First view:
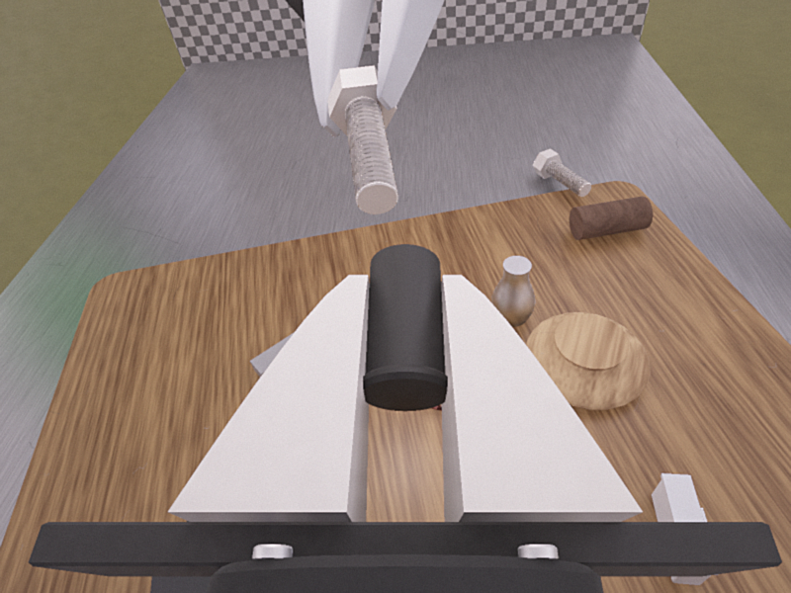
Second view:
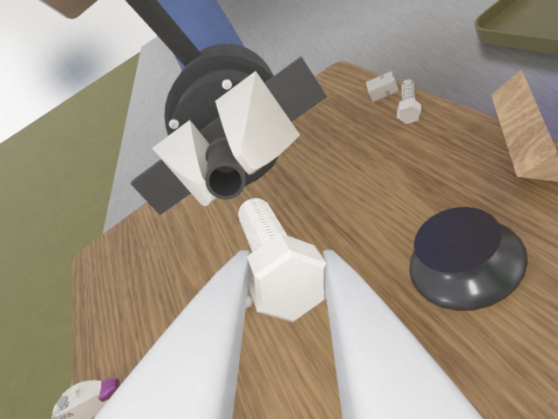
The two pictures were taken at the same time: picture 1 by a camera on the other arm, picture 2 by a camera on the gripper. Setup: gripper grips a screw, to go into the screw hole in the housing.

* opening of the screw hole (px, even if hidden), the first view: [405, 266]
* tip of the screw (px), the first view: [377, 199]
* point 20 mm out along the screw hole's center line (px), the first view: [405, 202]
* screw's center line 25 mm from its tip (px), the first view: [367, 142]
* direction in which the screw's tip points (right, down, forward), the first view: [0.14, 0.81, -0.57]
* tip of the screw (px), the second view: [254, 213]
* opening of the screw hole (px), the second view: [225, 181]
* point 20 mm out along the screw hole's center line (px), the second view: [224, 201]
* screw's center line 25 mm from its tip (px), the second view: [270, 244]
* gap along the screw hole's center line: 28 mm
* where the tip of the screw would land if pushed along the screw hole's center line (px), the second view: [251, 184]
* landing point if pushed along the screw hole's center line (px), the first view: [373, 283]
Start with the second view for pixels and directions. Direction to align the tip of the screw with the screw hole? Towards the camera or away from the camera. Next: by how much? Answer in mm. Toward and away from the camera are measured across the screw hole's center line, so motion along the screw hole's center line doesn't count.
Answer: 2 mm towards
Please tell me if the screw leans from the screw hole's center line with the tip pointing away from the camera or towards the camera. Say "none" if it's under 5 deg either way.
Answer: none
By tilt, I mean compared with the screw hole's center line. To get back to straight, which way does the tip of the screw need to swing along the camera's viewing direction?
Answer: Toward the camera
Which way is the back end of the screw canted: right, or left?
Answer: It's canted right.
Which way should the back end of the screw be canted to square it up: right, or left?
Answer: It should be canted left.
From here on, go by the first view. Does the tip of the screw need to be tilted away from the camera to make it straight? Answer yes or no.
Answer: yes
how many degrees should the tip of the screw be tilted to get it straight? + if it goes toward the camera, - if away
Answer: -3.1°
